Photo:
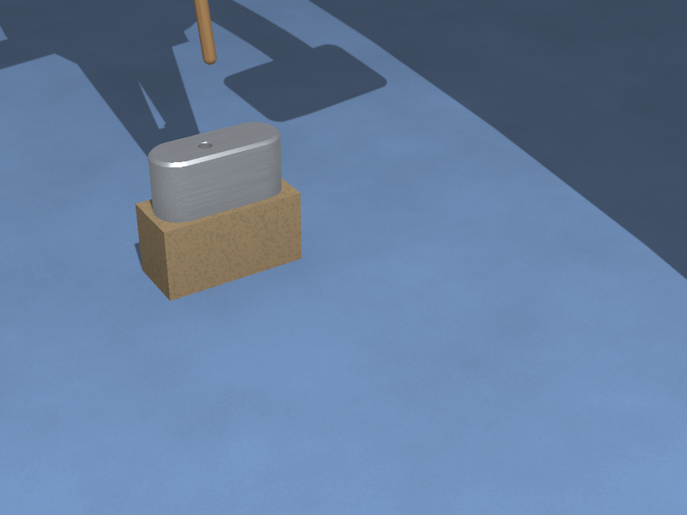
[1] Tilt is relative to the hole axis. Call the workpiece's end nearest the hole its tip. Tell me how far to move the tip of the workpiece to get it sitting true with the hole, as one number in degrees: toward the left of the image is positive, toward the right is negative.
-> 5°

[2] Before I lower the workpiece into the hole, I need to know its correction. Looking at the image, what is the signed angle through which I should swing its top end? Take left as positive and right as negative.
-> -5°

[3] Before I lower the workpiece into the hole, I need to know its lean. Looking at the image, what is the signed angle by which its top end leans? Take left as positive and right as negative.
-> 5°

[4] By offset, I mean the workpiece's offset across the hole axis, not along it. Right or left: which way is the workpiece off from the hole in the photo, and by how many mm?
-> Right, 3.2 mm

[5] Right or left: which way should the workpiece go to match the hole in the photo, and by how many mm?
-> Left, 3.2 mm

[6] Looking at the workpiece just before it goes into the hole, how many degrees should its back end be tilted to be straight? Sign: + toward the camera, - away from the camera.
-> +4°

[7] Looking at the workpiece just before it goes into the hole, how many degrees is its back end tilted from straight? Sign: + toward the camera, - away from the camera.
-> -4°
